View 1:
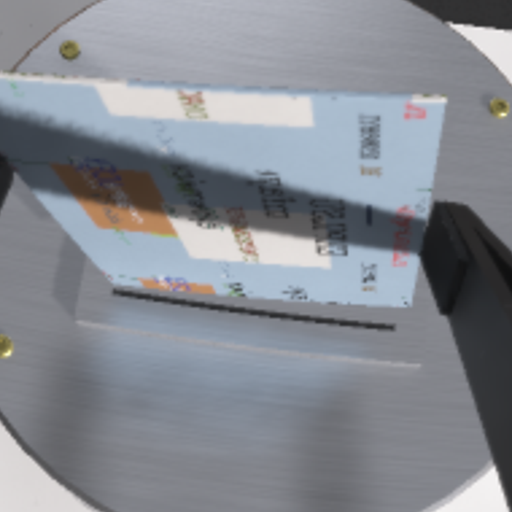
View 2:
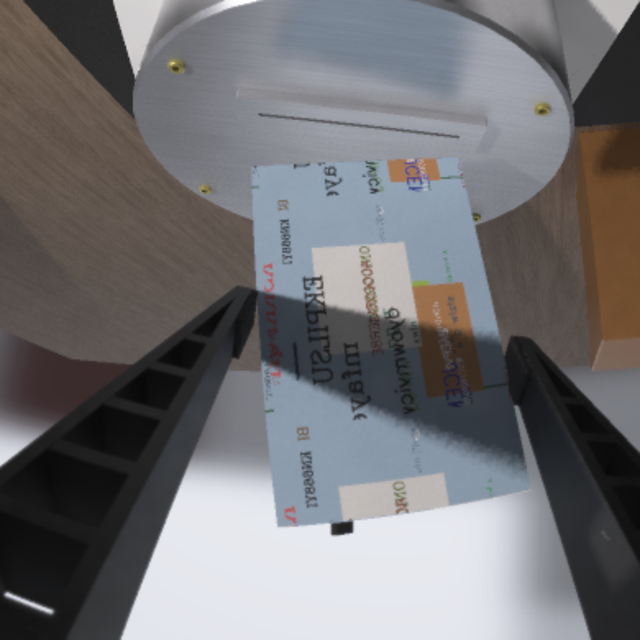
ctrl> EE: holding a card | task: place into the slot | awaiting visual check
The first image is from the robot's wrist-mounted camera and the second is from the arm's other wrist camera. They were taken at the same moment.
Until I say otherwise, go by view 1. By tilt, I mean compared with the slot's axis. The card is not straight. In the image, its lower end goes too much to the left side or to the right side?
right

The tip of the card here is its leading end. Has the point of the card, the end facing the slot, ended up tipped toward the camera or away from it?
Away from it
